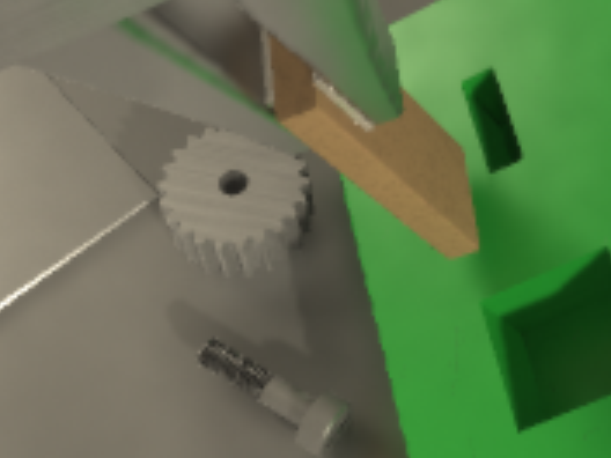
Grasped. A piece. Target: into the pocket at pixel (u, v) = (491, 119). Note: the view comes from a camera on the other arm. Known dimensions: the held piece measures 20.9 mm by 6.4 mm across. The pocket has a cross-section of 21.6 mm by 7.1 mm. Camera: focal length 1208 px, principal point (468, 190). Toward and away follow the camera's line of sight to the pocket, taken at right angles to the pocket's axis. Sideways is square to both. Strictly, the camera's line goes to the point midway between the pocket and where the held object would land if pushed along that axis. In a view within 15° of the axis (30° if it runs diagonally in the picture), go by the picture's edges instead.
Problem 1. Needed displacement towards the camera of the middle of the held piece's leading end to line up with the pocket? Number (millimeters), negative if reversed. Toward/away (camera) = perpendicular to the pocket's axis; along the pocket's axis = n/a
-11.1

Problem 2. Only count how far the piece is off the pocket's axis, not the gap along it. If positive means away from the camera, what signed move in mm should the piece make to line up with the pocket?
+11.1 mm

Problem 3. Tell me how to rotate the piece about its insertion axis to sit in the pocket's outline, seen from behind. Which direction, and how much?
Counterclockwise, 7.2 degrees

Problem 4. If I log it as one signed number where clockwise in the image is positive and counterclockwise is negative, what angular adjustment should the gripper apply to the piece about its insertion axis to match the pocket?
-7.2°

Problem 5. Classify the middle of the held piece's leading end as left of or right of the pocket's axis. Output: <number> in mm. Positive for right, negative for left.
-15.3

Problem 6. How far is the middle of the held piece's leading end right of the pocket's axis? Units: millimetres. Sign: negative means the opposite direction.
-15.3
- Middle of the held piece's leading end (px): (455, 202)
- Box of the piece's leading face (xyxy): [431, 146, 480, 260]
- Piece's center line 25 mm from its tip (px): (391, 144)
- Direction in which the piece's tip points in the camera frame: [0.40, 0.38, 0.84]
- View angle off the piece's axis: 33.4 degrees
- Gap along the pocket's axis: 5.4 mm
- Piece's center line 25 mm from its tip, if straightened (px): (391, 144)
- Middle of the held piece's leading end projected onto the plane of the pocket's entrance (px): (467, 213)
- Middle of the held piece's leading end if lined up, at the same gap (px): (480, 106)
